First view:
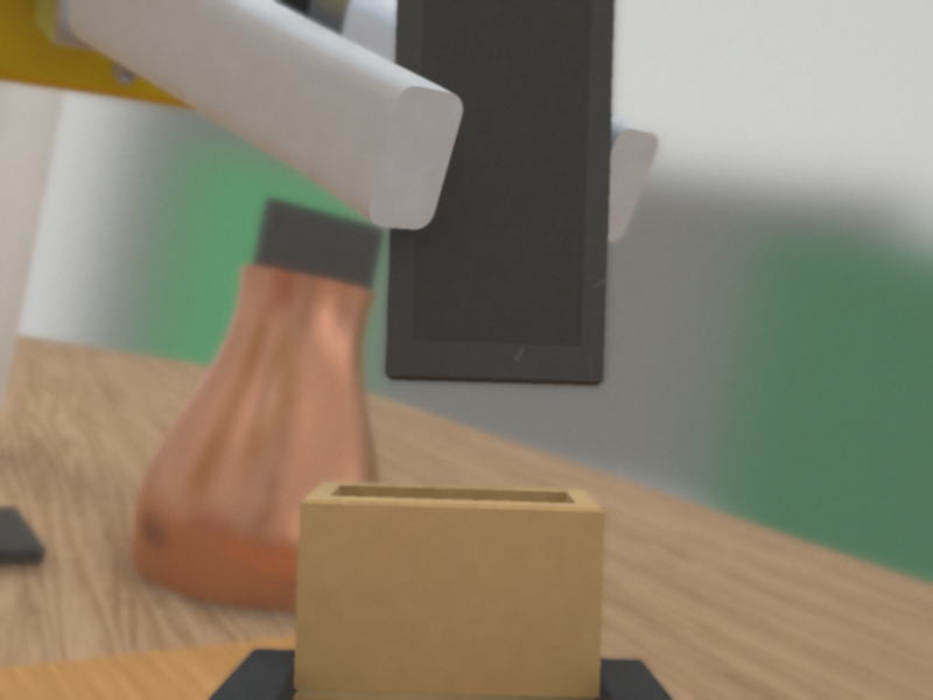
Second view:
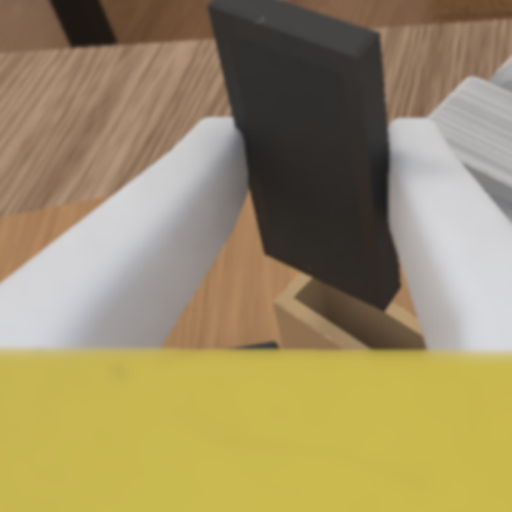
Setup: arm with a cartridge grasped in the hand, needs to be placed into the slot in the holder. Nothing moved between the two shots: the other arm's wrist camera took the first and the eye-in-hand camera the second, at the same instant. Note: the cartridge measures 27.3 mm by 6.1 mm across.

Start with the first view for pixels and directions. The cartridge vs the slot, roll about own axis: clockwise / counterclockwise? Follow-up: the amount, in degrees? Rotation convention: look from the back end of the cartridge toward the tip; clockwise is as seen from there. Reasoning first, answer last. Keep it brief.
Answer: Across its tip, its midline runs from (390, 380) to (591, 385)
Matched to the slot, that would run from (390, 379) to (594, 386)
So it's rolled about 7° counterclockwise
Answer: counterclockwise, 7 degrees

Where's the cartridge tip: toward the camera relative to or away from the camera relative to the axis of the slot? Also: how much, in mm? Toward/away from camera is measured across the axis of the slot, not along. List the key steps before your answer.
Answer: The first view: tip at (492, 383), slot at (453, 493)
The second view: tip at (331, 272), slot at (361, 319)
Let g be the gap along the axis, d the offset away from the first view's camera, and s the offset to the right in the first view
s ≈ 4.5 mm
In the first view it looks 14.0 mm out along the axis: 0.99 g + 0.17 d = 14.0
In the second view it looks -4.5 mm across the axis (right is positive): -0.72 d - 0.69 s = -4.5
Solving: g = 13.8 mm, d = 1.9 mm
Answer: away, 1.9 mm

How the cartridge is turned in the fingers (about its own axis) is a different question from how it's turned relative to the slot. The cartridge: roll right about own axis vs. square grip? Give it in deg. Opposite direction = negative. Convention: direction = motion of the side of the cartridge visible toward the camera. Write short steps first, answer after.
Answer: Across its tip, its midline runs from (390, 380) to (591, 385)
Square in the fingers, that would run from (408, 382) to (564, 383)
So it's rolled about 31° left
Answer: -31

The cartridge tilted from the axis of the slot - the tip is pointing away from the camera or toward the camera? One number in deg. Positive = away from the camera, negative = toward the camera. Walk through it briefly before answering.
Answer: Tip at (492, 383)
30 mm back along its center line: (500, 147)
If it were straight, that would be at (500, 147)
The difference has a component of 0.0 px toward the camera
At about 2.07 px/mm, that's 0.0 / 2.07 = 0.0 mm
Its back end leans asin(0.0 / 30) = 0° that way
Answer: 0

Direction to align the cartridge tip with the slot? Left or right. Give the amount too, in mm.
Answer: left, 4.5 mm

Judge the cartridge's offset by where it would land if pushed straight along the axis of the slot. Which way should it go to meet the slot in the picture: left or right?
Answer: Left
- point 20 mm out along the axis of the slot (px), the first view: (458, 333)
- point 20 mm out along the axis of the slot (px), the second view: (353, 257)
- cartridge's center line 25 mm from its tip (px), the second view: (317, 185)
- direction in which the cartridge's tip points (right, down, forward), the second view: [0.07, 0.76, 0.65]
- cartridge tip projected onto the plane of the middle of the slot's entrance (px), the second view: (338, 314)
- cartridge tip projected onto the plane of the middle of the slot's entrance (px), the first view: (489, 492)
